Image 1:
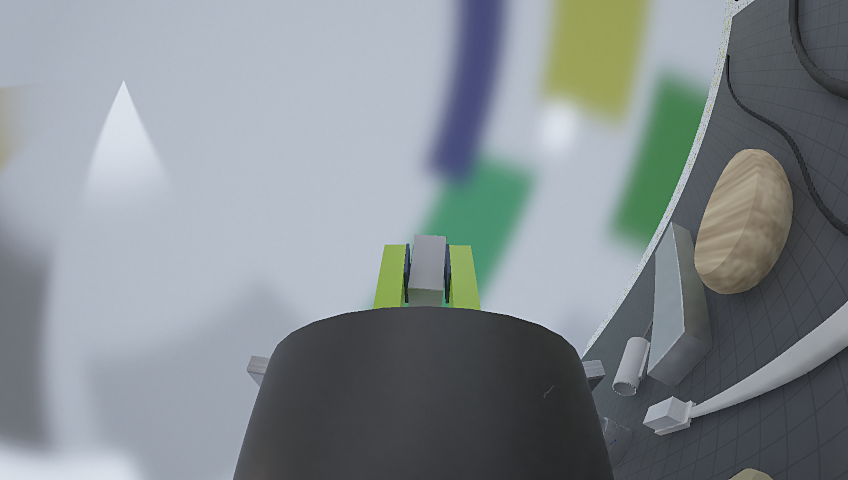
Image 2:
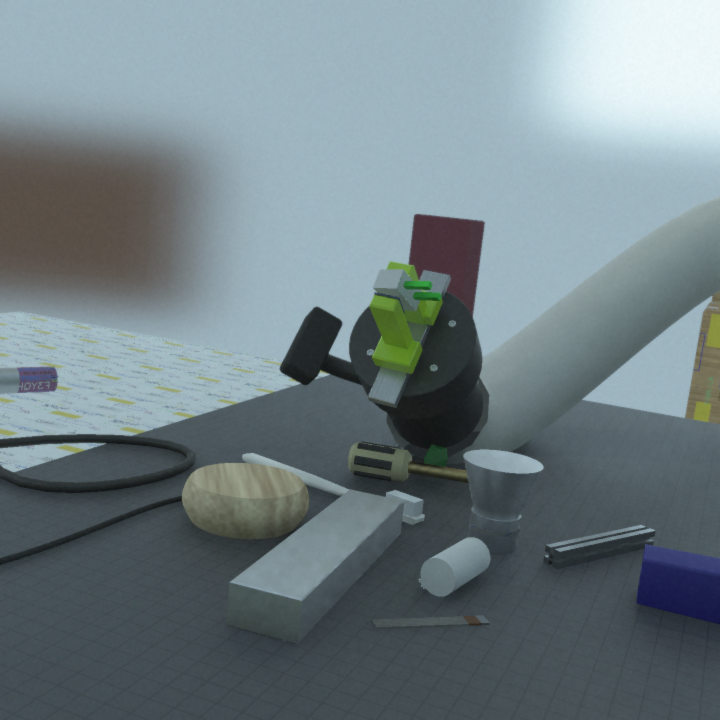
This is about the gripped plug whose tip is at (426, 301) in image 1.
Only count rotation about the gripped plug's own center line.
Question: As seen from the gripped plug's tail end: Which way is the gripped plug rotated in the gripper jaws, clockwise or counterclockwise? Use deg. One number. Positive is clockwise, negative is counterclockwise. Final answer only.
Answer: 4.2

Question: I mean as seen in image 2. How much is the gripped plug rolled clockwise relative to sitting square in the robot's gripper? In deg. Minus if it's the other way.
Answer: -4.2
